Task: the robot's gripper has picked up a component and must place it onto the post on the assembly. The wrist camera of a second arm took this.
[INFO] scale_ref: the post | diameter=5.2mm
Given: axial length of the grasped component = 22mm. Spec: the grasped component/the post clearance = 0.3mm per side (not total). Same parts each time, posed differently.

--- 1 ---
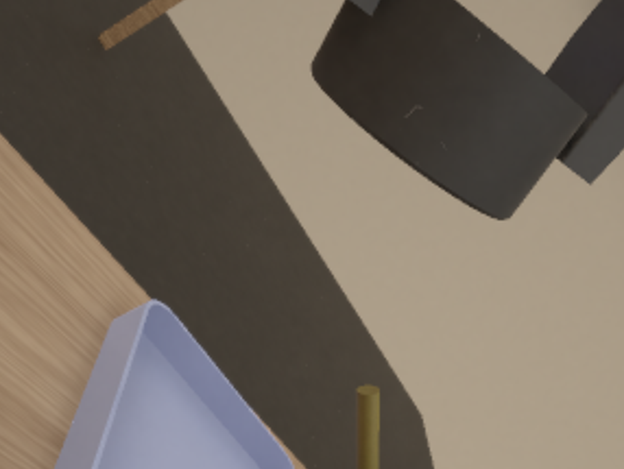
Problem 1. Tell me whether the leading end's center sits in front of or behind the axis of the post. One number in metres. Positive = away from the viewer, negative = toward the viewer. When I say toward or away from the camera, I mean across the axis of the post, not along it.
-0.0012
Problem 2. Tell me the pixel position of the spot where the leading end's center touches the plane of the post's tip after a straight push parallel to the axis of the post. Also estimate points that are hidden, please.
[403, 393]

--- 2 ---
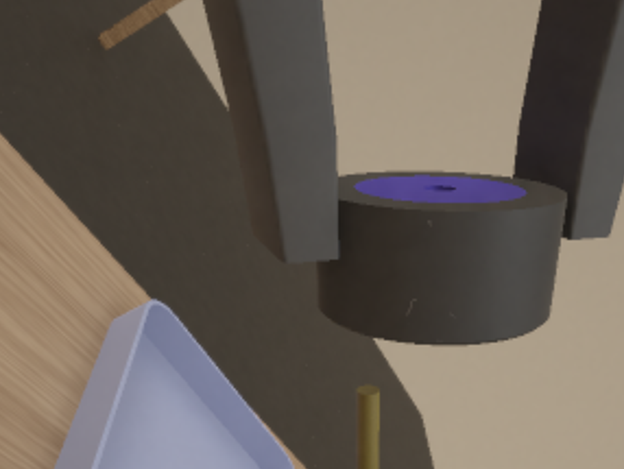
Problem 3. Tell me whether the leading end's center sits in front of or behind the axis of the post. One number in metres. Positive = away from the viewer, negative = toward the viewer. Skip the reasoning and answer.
-0.0097
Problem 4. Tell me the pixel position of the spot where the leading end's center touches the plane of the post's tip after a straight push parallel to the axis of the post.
[427, 410]

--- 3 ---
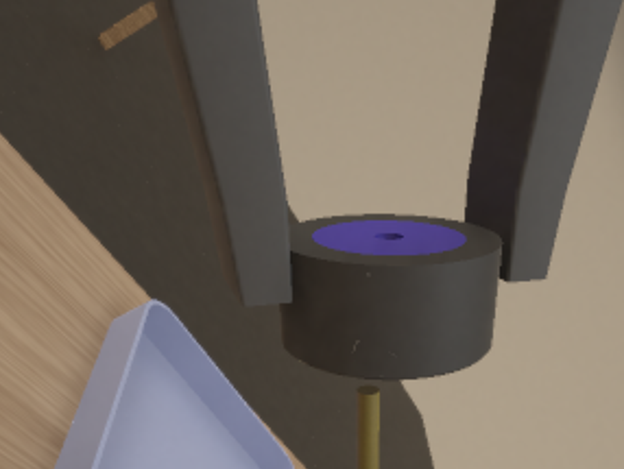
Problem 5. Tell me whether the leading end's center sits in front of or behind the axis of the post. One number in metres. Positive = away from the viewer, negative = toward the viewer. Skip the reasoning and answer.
0.0003
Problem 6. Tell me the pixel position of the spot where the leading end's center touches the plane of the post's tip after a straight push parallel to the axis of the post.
[385, 389]

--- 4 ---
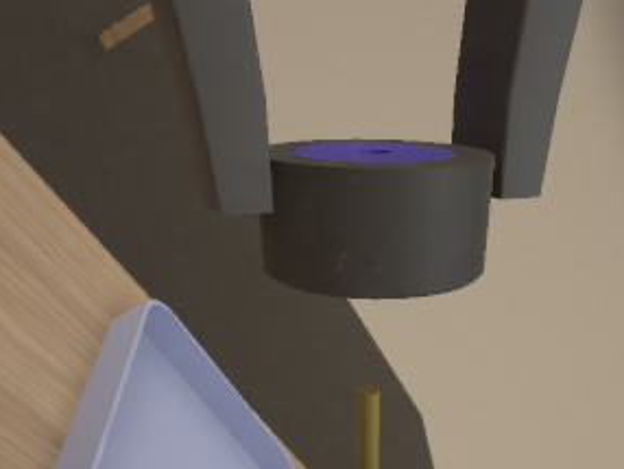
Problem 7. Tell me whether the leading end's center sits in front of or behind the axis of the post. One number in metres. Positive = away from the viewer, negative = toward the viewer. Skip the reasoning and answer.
0.0007
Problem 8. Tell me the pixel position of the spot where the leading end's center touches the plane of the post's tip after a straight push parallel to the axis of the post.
[372, 388]

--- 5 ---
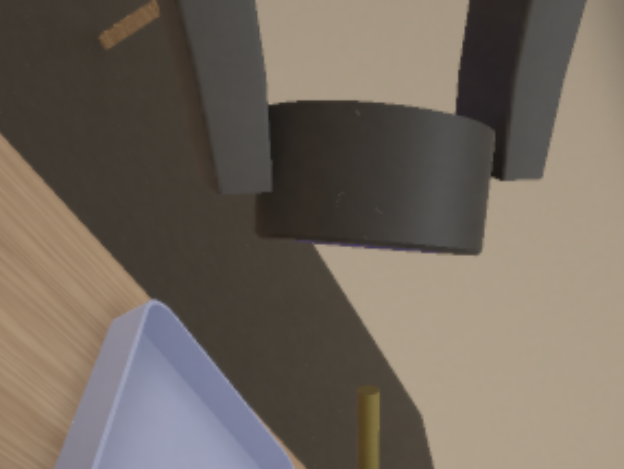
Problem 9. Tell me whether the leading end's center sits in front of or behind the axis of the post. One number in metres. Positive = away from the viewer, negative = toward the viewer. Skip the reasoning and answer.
-0.0013
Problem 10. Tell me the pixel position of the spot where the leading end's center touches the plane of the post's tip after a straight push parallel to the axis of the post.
[367, 392]

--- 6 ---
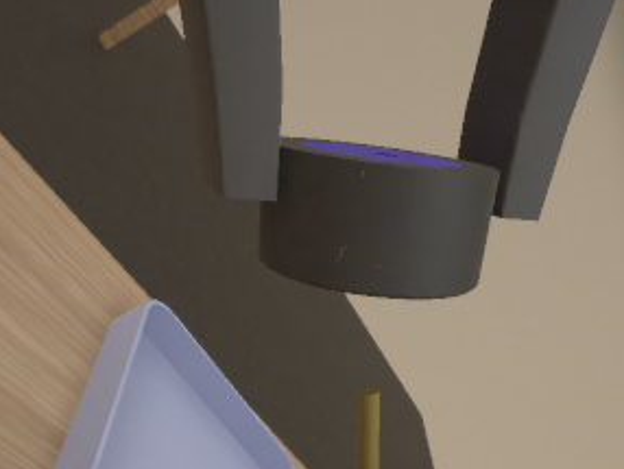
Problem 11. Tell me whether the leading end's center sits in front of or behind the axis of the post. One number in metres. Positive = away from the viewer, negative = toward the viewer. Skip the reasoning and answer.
0.0002
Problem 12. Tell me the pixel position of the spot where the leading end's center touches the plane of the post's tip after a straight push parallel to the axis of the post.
[367, 389]

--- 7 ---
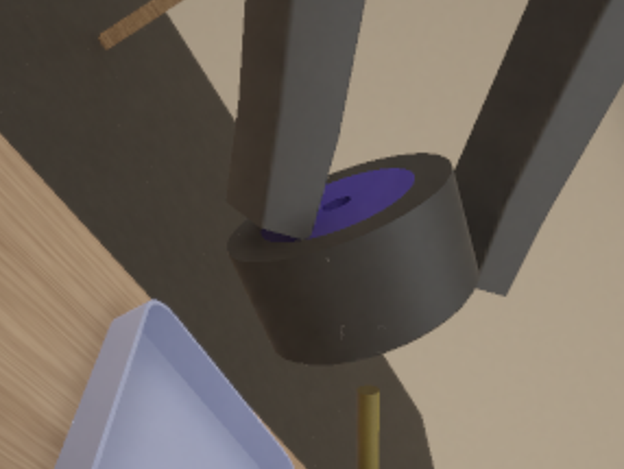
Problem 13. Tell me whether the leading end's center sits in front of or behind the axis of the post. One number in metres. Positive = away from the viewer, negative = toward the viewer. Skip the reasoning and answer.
-0.0023
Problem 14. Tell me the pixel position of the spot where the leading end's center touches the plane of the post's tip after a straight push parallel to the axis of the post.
[372, 394]

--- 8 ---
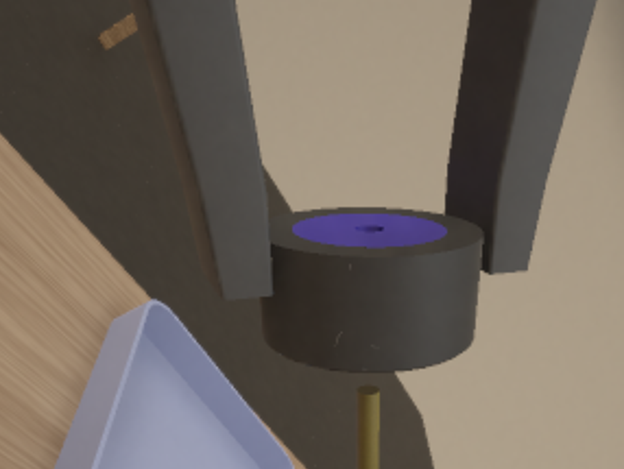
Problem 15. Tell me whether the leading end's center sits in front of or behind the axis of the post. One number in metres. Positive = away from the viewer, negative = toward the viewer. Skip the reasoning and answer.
0.0000
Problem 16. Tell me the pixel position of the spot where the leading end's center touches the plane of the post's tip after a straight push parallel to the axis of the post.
[368, 390]
